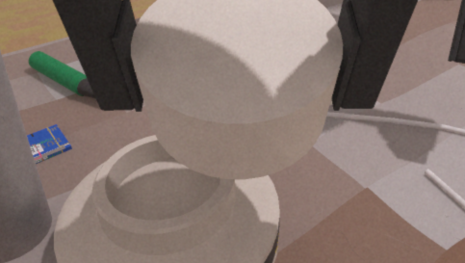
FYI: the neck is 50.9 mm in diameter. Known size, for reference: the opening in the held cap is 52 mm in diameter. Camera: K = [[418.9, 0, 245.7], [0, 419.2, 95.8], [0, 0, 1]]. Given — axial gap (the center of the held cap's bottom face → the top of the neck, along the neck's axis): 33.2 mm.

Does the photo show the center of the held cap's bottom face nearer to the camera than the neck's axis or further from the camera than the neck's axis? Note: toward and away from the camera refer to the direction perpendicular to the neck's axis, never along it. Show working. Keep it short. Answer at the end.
Bottom at (238, 100), neck at (164, 174)
Gap along the axis ≈ 33.2 mm
Pushed straight on, it lands at (240, 177)
Its miss has a component of 12.7 px nearer to the camera
Scale that way ≈ 1.94 px/mm
Offset = 12.7 / 1.94 = 6.5 mm
Final answer: nearer
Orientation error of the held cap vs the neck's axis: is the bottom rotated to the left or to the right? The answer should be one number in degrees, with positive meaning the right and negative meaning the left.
+1
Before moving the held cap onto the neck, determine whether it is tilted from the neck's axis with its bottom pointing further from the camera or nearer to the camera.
further
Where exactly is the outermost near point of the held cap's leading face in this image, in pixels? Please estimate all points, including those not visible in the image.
(253, 178)
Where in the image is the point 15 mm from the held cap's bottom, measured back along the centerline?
(237, 68)
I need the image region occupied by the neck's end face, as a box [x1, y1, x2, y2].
[94, 132, 231, 228]
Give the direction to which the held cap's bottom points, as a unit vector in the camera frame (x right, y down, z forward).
[-0.01, 0.62, 0.78]
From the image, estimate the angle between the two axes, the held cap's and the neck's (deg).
19
